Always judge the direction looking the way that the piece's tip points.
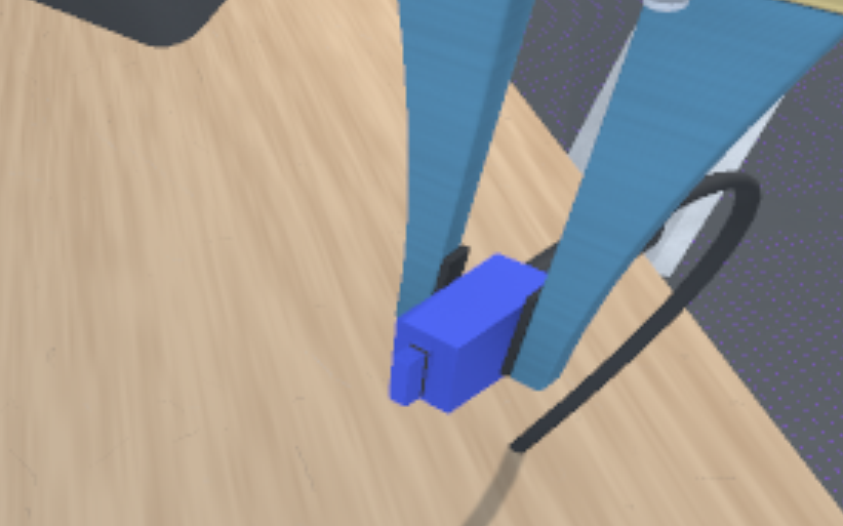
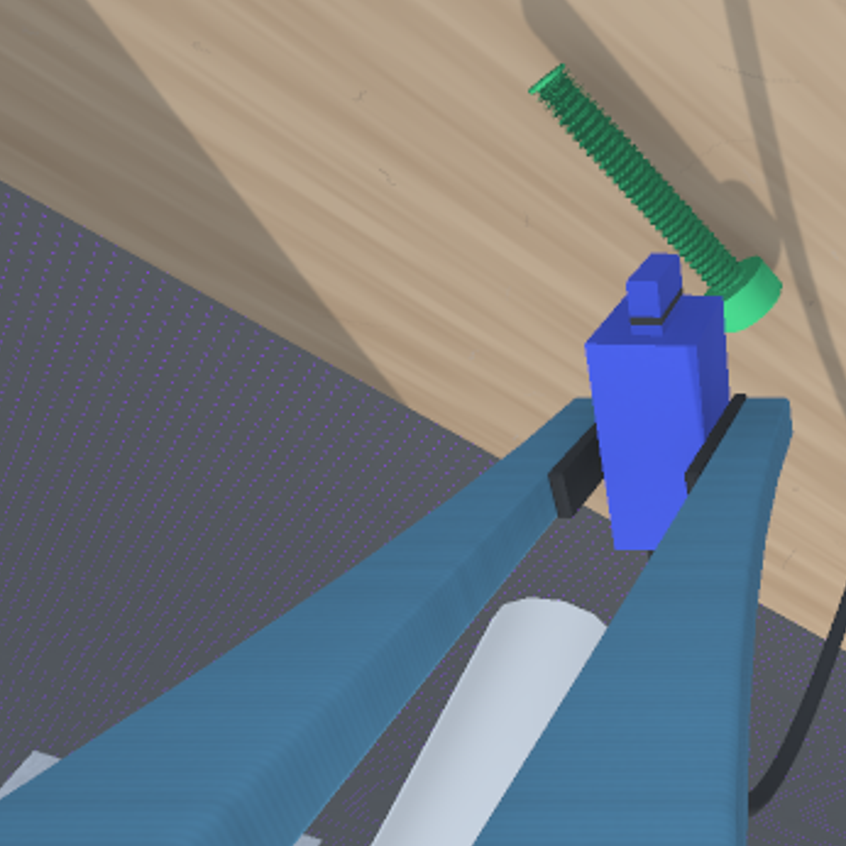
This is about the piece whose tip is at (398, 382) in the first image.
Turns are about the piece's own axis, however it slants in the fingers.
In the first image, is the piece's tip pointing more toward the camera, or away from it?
toward

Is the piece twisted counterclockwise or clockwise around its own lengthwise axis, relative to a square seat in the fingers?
clockwise

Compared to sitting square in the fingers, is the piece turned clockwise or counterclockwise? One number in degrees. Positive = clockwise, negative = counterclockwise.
6
